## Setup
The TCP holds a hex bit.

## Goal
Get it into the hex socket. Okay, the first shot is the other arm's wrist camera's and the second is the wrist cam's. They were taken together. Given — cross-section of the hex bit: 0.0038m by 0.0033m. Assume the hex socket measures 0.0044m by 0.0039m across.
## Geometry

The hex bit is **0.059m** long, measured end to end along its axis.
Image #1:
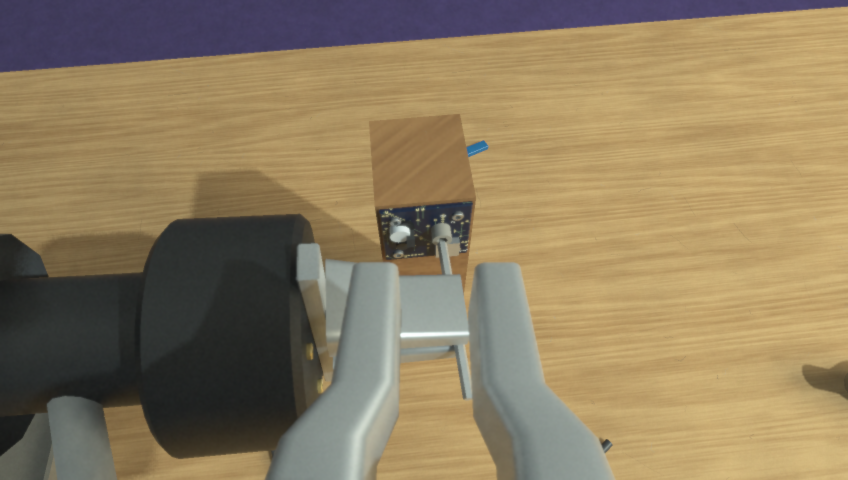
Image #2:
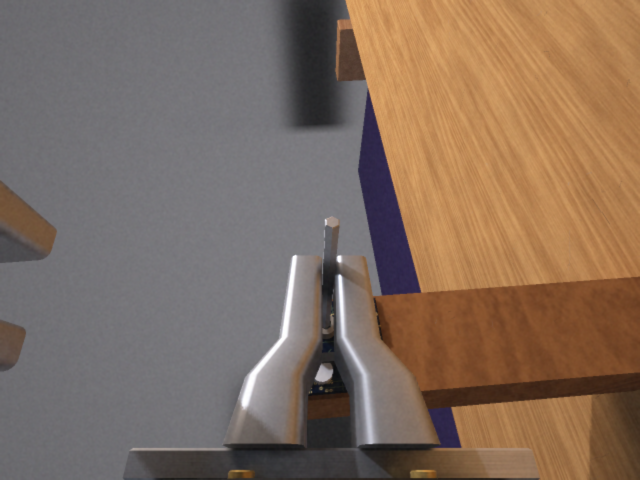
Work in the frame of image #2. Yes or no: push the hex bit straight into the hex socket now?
No. Roll the hex bit 5° counterclockwise, as seen from its back end. Then slide it straight in.
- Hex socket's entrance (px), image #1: (442, 240)
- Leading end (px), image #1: (441, 243)
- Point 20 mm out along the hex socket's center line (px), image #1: (449, 287)
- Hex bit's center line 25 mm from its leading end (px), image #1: (452, 303)
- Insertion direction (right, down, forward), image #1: [-0.10, -0.84, 0.53]
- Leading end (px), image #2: (325, 323)
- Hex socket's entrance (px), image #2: (325, 323)
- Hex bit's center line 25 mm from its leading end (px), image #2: (327, 291)
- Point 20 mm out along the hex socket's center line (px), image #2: (326, 300)
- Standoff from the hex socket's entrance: 1.3 mm
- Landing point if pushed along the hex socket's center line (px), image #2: (325, 324)
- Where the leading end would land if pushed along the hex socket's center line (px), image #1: (441, 240)

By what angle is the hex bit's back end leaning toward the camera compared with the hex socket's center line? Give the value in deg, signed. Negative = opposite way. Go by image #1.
-1

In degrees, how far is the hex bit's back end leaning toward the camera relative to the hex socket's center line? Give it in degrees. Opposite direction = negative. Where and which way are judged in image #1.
-1
